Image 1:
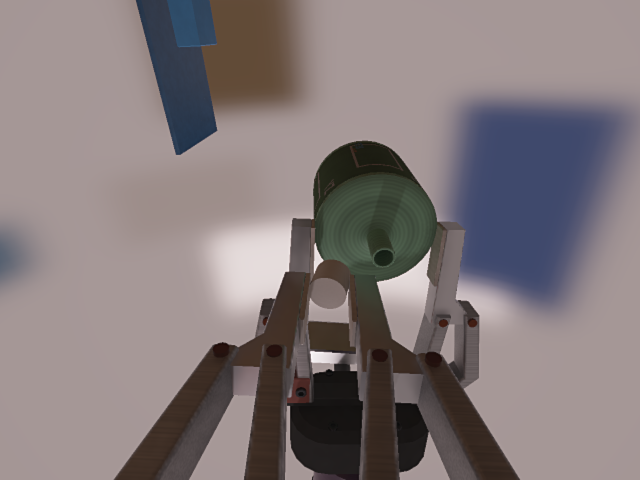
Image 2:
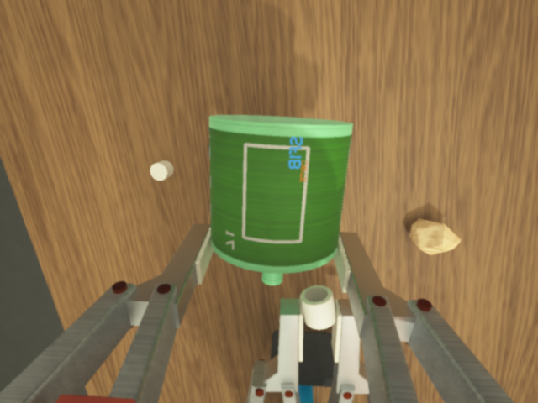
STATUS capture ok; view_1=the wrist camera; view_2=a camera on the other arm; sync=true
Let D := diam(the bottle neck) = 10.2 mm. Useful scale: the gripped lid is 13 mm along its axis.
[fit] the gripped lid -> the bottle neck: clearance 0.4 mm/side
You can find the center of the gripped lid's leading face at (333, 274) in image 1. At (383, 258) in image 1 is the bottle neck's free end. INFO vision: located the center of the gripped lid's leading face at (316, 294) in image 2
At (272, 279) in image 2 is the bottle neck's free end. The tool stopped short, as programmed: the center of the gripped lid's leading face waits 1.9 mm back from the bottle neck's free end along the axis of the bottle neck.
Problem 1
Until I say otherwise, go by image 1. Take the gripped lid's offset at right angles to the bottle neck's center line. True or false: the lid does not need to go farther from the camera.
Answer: True
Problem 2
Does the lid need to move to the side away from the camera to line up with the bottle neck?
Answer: No
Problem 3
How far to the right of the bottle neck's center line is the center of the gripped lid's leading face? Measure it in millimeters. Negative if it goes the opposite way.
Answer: -22.3
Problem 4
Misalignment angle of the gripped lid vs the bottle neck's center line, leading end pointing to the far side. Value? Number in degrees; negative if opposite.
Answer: 3
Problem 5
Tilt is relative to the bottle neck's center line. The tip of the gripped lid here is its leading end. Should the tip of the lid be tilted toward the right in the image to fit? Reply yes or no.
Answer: no
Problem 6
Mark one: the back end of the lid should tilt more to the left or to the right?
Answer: right
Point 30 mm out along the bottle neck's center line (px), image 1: (399, 305)
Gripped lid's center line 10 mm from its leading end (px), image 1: (328, 288)
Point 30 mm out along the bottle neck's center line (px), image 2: (269, 329)
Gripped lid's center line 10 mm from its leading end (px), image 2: (319, 312)
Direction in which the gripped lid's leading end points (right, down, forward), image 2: [-0.19, -0.94, -0.28]
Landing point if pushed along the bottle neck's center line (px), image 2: (316, 291)
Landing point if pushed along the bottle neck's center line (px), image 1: (333, 271)
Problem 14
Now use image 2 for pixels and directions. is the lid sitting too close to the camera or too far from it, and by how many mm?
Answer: too close to the camera, 5.5 mm
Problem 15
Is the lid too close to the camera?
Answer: Yes.
